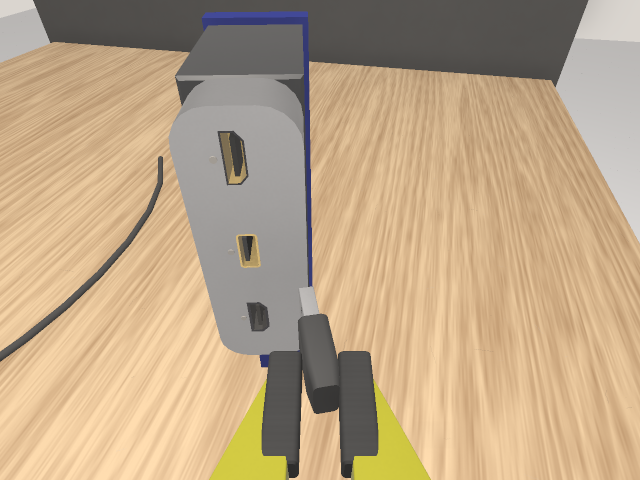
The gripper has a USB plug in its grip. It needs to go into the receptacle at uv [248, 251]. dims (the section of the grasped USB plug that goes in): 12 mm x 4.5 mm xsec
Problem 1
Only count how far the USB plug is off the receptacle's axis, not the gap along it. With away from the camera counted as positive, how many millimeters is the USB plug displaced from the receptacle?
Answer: 8 mm
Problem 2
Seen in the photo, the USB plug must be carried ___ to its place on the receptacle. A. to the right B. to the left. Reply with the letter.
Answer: B
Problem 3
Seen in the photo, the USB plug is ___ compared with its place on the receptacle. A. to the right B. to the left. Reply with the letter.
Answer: A
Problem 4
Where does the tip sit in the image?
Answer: (306, 299)
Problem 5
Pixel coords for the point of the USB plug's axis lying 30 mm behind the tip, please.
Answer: (324, 391)
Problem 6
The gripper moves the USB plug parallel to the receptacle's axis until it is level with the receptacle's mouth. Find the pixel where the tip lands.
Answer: (305, 273)
